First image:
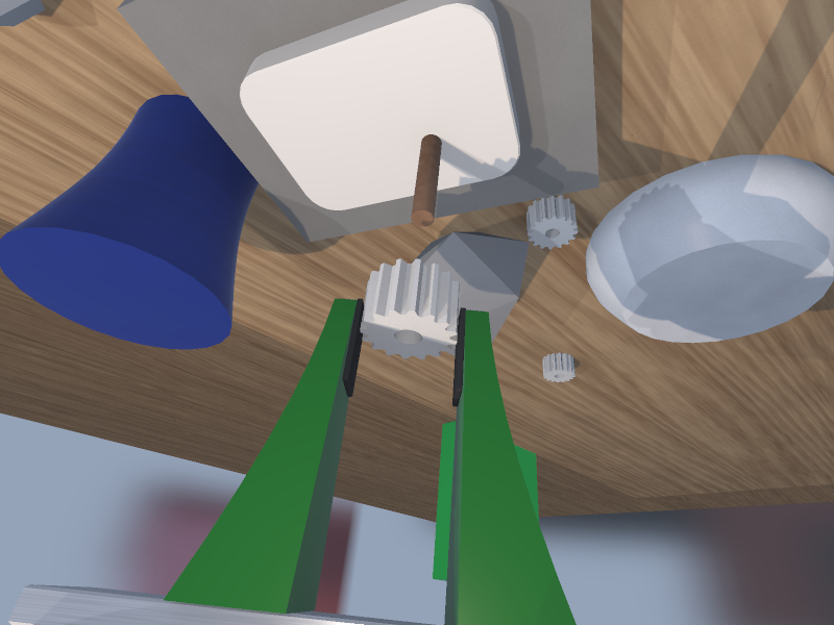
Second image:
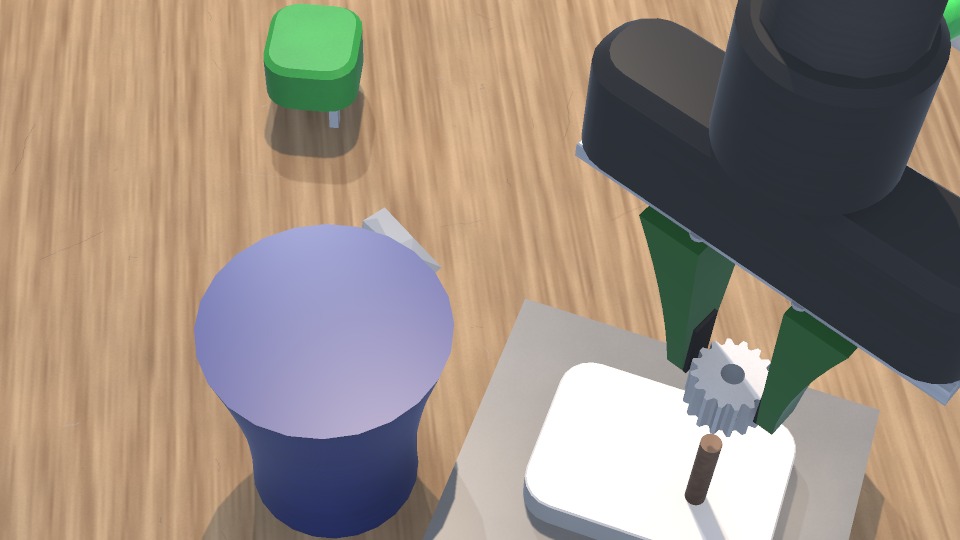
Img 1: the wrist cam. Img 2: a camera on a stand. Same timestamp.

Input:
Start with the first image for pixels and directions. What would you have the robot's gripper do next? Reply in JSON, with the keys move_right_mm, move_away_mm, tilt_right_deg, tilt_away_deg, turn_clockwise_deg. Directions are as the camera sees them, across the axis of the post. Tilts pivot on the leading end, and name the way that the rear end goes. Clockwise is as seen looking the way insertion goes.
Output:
{"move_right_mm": 0.1, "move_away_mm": 0.0, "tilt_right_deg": 0, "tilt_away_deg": 0, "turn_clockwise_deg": 0}
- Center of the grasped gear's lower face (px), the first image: (414,287)
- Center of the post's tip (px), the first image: (422,218)
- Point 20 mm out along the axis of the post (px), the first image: (416,268)
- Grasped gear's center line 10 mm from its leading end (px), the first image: (410,317)
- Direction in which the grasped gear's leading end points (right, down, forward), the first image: [0.09, -0.84, 0.53]
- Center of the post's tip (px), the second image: (711,443)
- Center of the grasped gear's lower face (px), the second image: (724,401)
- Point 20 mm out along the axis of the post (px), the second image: (721,412)
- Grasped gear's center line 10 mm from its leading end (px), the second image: (729,384)
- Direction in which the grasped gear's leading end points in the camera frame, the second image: [-0.04, 0.59, 0.81]
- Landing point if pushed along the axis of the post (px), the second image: (711,443)
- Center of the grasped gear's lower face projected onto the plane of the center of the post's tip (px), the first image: (422,218)
